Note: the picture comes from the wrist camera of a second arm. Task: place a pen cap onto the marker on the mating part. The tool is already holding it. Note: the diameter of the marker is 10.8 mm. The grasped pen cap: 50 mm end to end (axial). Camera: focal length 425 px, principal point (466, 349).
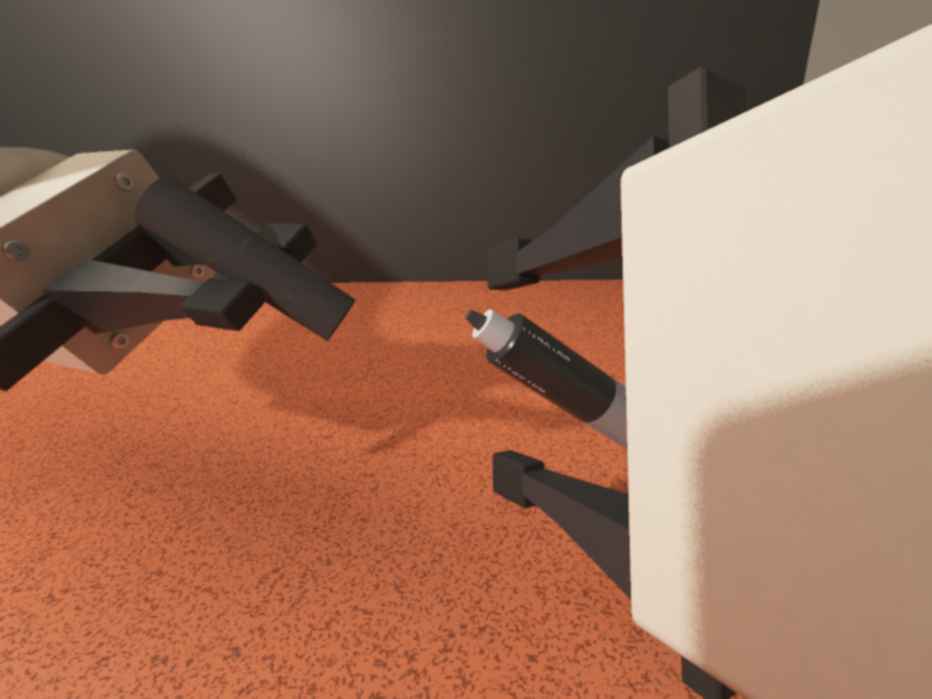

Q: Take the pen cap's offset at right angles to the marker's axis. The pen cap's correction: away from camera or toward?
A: Away from the camera.

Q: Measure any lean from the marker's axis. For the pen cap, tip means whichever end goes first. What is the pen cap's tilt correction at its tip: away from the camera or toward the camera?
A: The tip needs 3° away from the camera.

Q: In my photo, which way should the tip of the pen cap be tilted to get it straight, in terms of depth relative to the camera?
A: Away from the camera

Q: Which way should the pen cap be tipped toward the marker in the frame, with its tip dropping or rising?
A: rising

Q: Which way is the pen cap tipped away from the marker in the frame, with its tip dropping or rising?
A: dropping

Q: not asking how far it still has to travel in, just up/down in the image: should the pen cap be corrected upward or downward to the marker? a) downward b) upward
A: b

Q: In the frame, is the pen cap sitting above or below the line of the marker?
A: Below

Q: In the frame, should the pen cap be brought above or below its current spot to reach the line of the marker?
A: Above
